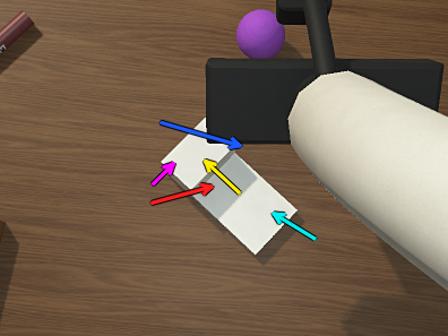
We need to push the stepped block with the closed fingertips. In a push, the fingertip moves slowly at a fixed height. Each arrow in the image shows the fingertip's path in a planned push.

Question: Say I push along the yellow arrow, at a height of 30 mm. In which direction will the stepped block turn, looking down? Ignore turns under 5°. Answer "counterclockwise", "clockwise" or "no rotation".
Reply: no rotation
